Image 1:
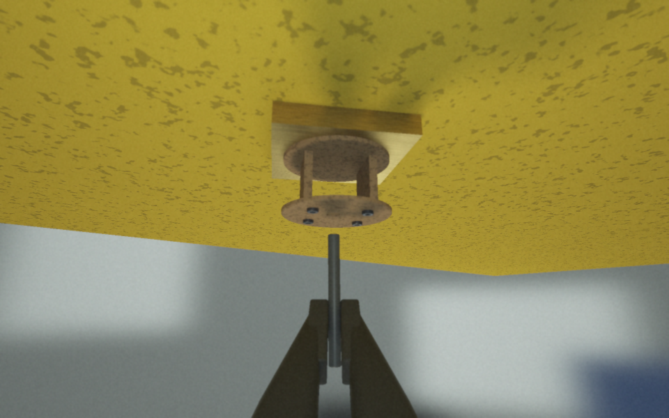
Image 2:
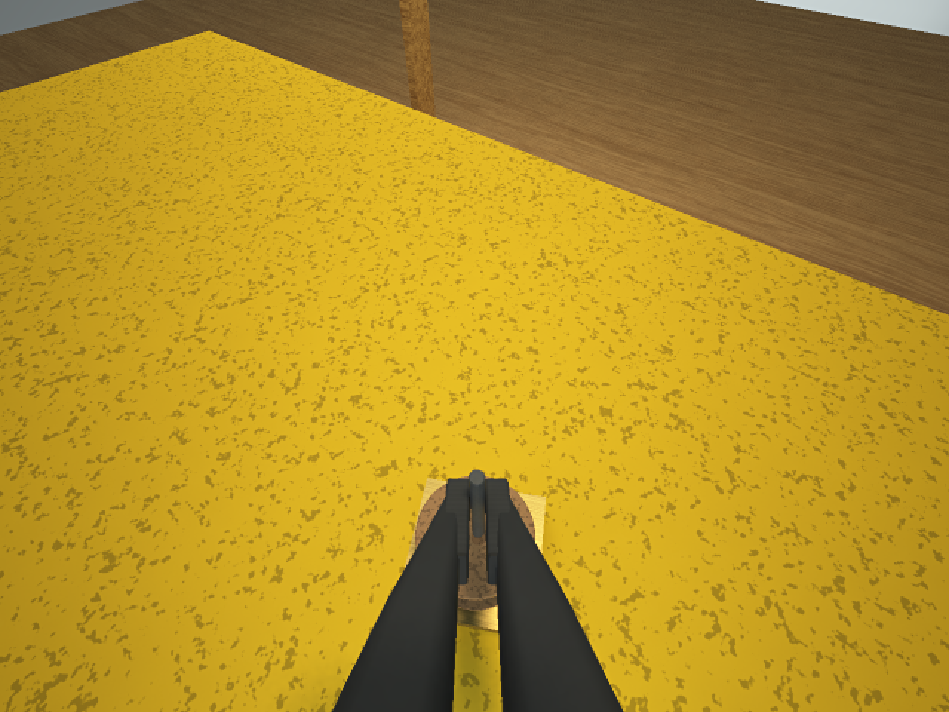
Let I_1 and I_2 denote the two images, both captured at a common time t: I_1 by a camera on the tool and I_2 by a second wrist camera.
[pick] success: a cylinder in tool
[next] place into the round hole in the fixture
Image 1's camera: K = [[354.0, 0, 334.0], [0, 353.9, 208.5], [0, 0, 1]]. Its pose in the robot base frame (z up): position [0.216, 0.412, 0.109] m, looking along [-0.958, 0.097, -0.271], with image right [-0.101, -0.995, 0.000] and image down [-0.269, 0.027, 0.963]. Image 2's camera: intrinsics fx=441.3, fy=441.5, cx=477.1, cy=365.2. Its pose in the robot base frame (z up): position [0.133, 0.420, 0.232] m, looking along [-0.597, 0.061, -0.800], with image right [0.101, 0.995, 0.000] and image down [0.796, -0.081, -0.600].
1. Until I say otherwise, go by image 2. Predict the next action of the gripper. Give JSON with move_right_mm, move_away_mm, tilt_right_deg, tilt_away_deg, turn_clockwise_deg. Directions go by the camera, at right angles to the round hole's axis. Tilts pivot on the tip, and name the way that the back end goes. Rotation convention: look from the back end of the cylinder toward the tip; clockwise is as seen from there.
{"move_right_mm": 0.1, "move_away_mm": 0.1, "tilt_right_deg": 1, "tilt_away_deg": 0, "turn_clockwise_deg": 0}
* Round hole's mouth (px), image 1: [333, 214]
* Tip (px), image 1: [333, 234]
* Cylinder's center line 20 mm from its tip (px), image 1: [334, 290]
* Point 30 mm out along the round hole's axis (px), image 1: [333, 297]
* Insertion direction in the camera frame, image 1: [0.00, -0.96, 0.27]
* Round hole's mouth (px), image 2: [478, 537]
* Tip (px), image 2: [478, 531]
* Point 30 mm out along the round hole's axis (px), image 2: [478, 507]
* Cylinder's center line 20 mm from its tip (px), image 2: [477, 510]
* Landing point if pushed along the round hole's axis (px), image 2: [478, 537]
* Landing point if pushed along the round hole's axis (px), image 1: [333, 214]
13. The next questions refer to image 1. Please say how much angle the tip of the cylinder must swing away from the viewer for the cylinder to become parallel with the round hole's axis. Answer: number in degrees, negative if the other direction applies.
0.0
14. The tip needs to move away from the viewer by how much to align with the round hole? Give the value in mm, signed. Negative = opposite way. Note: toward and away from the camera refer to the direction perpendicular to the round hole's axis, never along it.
0.1
